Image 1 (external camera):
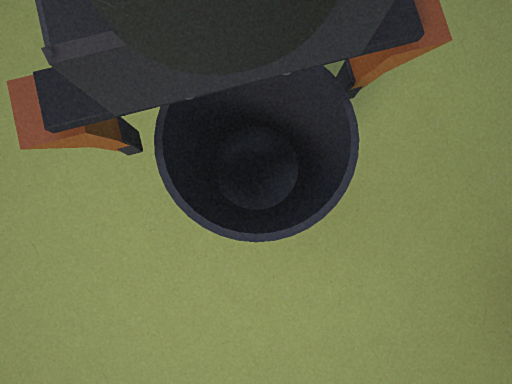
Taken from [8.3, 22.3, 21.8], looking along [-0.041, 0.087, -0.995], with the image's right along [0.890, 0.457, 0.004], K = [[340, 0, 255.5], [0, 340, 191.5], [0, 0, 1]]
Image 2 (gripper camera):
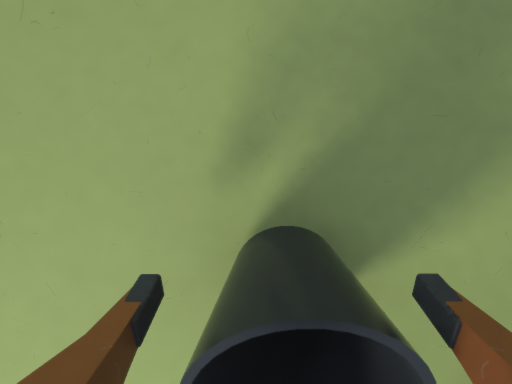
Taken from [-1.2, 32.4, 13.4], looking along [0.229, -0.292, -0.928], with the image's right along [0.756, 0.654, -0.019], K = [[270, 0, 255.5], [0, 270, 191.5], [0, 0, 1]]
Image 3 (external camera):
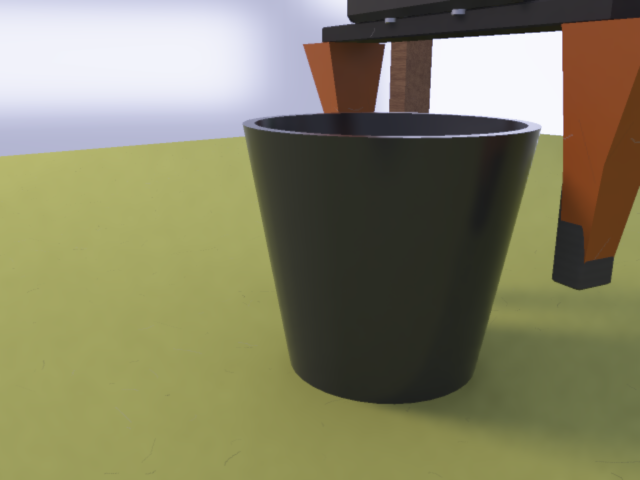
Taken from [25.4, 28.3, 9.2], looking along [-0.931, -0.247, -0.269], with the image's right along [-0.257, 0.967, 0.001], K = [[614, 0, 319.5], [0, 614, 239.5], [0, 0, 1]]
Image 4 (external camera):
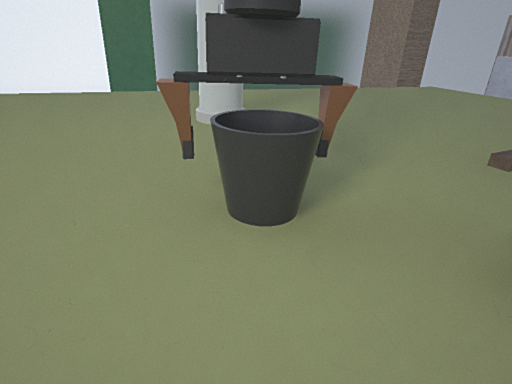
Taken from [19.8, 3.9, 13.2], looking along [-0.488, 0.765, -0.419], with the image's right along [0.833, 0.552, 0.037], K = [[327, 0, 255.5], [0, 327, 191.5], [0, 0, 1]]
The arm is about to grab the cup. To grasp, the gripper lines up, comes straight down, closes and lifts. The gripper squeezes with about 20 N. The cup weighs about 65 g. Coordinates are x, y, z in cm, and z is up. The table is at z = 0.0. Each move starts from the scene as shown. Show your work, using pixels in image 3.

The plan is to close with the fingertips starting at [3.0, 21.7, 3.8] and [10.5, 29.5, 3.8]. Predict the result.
Open fingertips: [301, 213] and [520, 298]
Their height above the table: 3.8 cm
Way in: clear.
The fingers overlap it by 3.9 cm from their tips.
Width at the pads: 8.2 cm
Once gripped, the pads press on it head-on.
Weight: about 65 g
Center of mass: [384, 255], 0.1 cm horizontally from the middle of where it's gripped
The pads can hold that.
Answer: It's held firmly, and lifts cleanly.

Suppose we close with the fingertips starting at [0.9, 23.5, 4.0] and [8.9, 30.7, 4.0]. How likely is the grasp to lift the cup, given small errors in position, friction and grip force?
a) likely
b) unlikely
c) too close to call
Open fingertips: [357, 200] and [566, 276]
Their height above the table: 4.0 cm
Way in: clear.
The fingers overlap it by 3.7 cm from their tips.
Width at the pads: 7.6 cm
Once gripped, the pads press on it about 20° from head-on.
Weight: about 65 g
Center of mass: [384, 255], 2.4 cm horizontally from the middle of where it's gripped
The pads can hold that.
Answer: a
